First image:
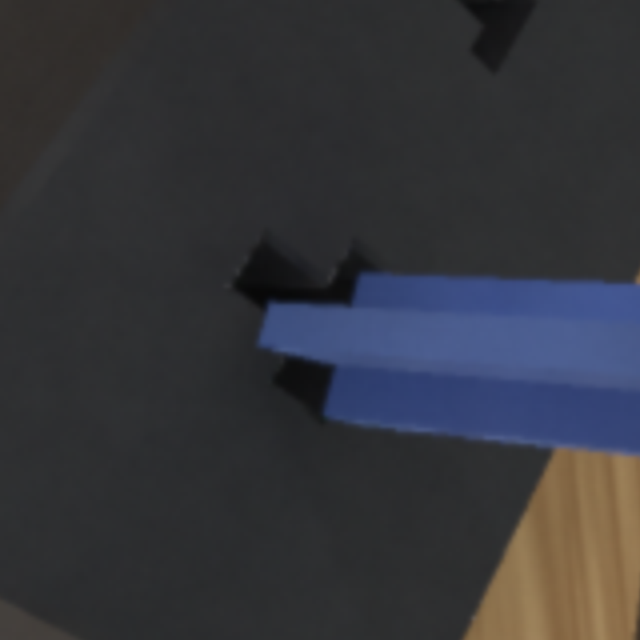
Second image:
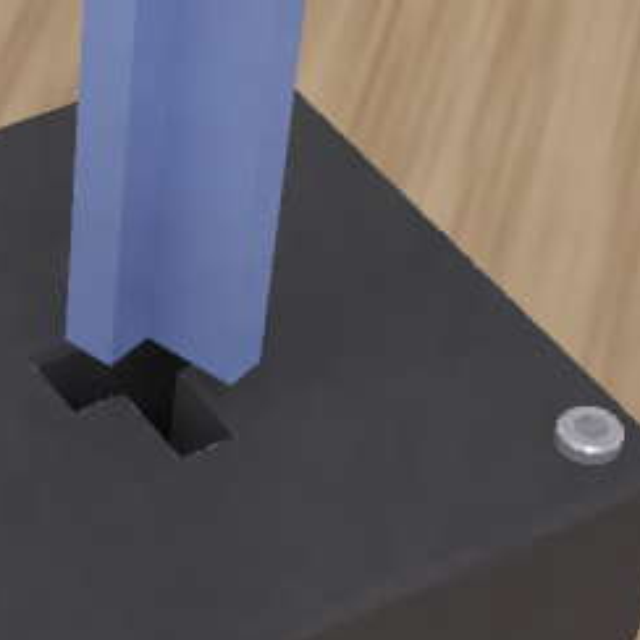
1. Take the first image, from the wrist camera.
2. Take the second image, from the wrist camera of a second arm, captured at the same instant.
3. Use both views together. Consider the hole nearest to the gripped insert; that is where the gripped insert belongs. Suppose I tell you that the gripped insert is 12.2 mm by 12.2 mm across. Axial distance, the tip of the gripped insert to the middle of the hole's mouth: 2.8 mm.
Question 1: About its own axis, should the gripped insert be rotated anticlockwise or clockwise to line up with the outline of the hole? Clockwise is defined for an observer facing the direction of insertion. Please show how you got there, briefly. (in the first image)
Across its tip, its midline runs from (305, 412) to (343, 268)
Matched to the hole, that would run from (287, 404) to (360, 278)
So it's rolled about 19° anticlockwise
=> clockwise
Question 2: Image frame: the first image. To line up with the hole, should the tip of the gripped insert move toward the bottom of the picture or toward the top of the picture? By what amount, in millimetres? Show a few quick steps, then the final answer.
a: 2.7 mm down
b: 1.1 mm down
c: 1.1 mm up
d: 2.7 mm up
Tip at (325, 339), hole at (308, 305)
Gap along the axis ≈ 2.8 mm
Pushed straight in, it lands at (303, 338)
Its miss has a component of 32.8 px toward the bottom of the picture
Scale that way ≈ 12.0 px/mm
Offset = 32.8 / 12.0 = 2.7 mm
=> d
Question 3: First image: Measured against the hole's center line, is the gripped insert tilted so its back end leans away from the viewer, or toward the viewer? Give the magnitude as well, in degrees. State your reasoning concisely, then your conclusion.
If it were straight, the gripped insert would be seen about 37° from end-on
It's seen about 37° from end-on
Its back end leans 37 - 37 = 0°
=> 0°
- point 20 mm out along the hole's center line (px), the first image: (467, 313)
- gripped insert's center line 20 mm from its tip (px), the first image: (490, 351)
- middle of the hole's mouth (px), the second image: (159, 385)
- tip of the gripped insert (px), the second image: (180, 336)
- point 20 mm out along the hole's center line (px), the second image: (181, 172)
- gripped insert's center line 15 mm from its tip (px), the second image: (196, 174)
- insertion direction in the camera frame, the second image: [-0.01, 0.64, 0.77]
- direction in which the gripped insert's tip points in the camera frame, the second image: [-0.01, 0.65, 0.76]
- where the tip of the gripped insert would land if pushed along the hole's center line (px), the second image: (177, 364)
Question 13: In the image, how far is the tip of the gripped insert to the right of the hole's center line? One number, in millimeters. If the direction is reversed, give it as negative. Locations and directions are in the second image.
1.2
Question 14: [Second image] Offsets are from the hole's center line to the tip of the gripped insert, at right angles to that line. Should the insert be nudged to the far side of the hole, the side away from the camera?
No
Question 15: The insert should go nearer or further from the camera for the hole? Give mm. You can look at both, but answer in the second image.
Nearer, 2.5 mm.
